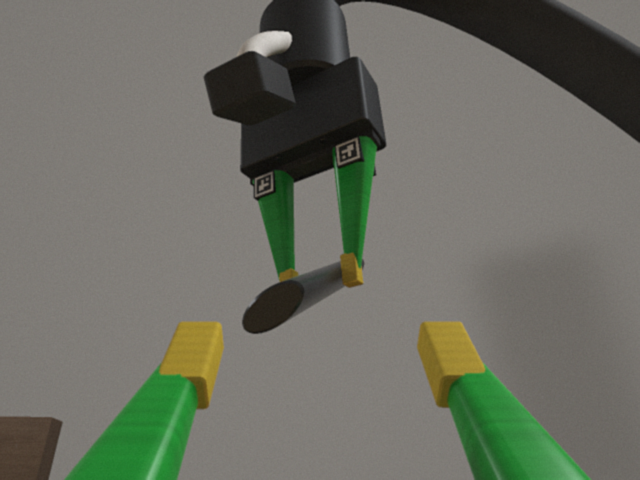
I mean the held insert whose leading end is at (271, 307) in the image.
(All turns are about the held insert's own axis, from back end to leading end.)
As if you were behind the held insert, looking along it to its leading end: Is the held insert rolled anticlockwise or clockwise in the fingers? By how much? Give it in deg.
20° clockwise
